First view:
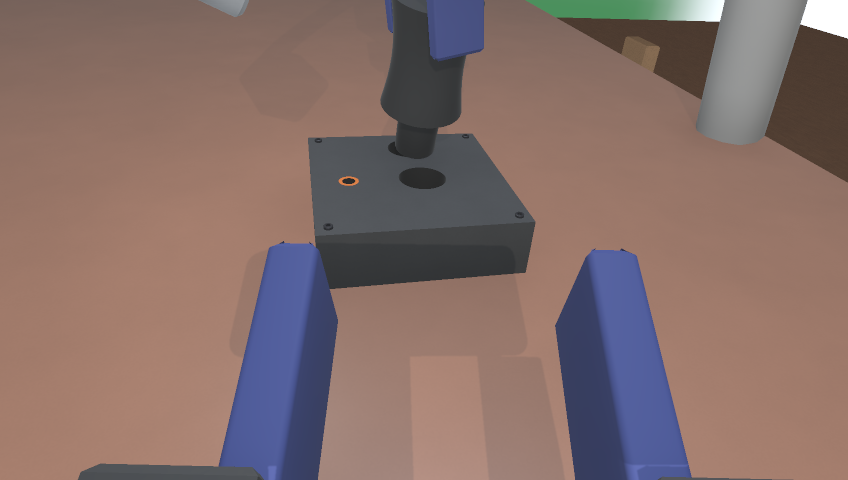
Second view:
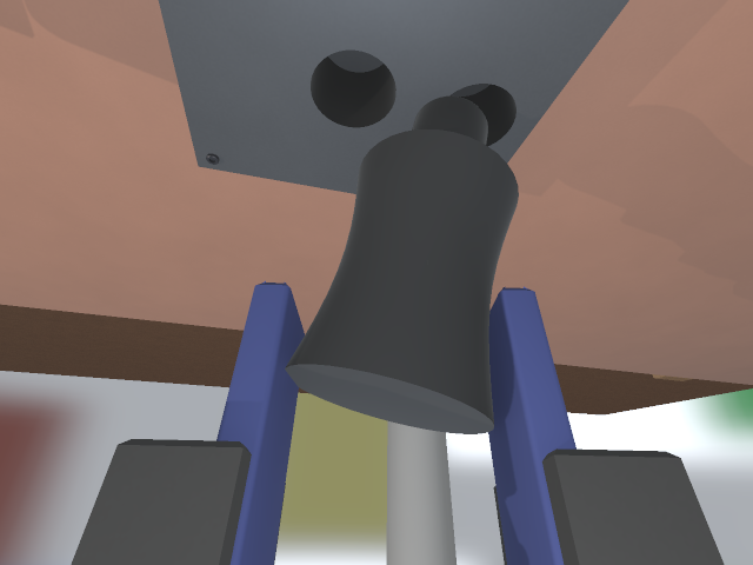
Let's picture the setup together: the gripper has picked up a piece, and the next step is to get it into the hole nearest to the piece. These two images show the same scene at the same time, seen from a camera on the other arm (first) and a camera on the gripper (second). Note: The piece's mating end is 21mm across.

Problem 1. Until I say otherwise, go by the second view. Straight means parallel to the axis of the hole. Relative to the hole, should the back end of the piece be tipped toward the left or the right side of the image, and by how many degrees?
Toward the right side, 12 degrees

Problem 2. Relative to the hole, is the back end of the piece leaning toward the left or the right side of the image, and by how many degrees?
Toward the left side, 12 degrees

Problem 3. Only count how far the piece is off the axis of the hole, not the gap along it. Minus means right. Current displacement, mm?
7 mm

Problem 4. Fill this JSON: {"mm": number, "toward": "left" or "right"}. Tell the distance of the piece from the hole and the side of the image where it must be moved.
{"mm": 7, "toward": "right"}

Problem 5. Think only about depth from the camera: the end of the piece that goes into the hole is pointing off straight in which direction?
Away from the camera

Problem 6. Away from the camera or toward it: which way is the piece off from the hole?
toward
